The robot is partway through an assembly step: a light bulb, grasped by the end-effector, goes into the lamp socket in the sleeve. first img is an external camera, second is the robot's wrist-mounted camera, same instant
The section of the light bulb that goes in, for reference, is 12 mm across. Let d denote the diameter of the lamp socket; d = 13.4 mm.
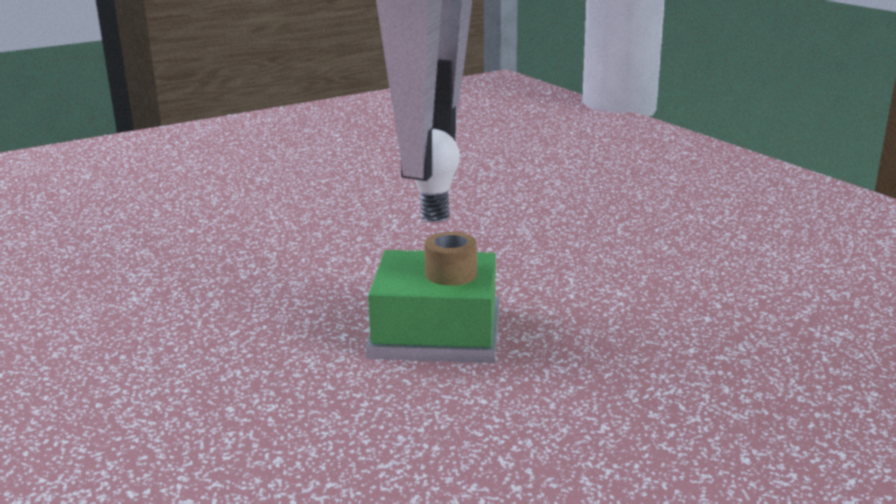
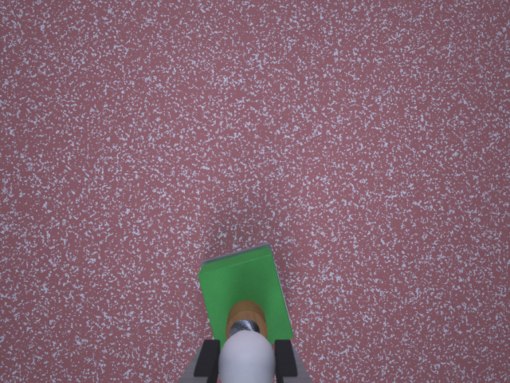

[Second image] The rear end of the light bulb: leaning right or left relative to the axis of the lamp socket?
right
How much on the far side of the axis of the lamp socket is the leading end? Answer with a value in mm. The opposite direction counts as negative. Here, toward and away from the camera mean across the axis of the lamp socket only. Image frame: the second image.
-5.5
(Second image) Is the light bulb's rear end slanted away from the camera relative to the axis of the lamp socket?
no
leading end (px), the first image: [435, 218]
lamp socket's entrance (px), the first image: [450, 241]
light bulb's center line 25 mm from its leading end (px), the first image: [432, 157]
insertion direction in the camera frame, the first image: [0.01, 0.91, 0.41]
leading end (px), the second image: [242, 332]
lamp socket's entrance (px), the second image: [246, 332]
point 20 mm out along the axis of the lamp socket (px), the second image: [247, 357]
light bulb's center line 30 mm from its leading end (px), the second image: [248, 370]
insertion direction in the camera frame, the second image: [-0.04, 0.04, 1.00]
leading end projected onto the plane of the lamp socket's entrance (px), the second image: [242, 321]
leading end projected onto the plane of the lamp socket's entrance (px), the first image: [436, 241]
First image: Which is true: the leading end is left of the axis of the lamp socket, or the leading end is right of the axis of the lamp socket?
left
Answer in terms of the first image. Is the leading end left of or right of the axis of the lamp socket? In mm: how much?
left, 5.9 mm
